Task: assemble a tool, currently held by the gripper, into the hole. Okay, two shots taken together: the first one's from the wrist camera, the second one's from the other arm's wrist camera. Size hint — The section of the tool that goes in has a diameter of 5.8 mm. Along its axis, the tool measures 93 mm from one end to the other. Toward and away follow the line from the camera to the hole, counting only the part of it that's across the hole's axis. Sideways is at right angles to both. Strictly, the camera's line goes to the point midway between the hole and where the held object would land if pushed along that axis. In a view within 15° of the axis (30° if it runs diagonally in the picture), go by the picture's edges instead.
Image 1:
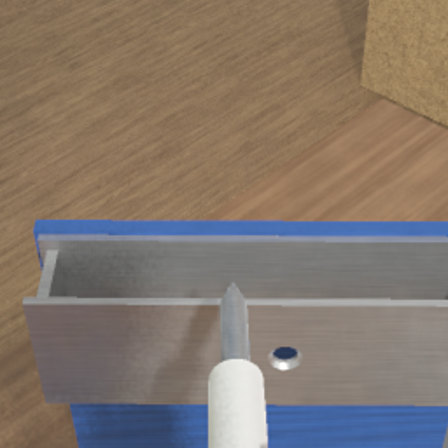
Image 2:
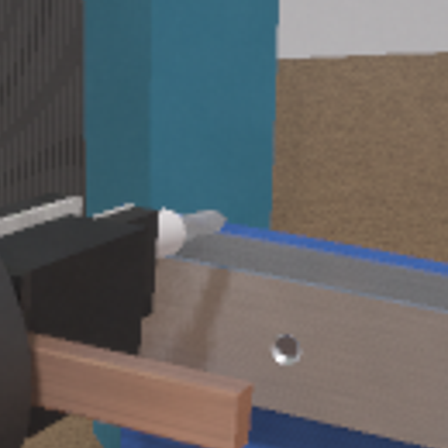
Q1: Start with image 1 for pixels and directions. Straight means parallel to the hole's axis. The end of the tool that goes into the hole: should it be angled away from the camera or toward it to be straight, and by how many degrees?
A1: Toward the camera, 13°
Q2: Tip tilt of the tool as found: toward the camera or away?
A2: As found, the tip is tilted 13° away from the camera.
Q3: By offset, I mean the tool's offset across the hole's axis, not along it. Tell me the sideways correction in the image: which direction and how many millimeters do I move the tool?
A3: Right, 12 mm
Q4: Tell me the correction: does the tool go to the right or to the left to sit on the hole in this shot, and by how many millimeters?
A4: To the right, 12 millimeters
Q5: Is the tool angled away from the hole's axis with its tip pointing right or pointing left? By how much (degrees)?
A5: 2° left
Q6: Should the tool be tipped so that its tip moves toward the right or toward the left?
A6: Its tip should move toward the right.
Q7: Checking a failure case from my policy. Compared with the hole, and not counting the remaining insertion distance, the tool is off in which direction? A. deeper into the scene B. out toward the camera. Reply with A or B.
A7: B
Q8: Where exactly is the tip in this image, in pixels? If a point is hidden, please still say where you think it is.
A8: (232, 283)
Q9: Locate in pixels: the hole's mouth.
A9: (285, 358)
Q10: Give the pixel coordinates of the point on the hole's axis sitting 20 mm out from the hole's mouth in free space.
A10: (287, 418)
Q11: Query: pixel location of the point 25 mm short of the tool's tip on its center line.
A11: (234, 348)
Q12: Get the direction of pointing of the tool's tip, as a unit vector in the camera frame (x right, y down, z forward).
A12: [-0.02, -0.55, 0.83]
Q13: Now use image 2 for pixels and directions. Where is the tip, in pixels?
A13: (225, 219)
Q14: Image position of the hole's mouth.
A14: (285, 349)
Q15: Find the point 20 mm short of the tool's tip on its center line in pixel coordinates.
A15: (192, 226)
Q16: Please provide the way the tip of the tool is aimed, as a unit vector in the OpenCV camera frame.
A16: [0.37, -0.23, 0.90]
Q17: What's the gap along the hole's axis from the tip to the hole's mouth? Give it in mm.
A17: 12 mm
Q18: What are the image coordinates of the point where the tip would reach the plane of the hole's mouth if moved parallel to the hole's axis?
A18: (244, 205)
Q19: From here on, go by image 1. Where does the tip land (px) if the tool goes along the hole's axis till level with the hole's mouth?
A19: (233, 248)
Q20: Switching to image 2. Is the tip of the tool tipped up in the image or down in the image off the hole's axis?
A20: down
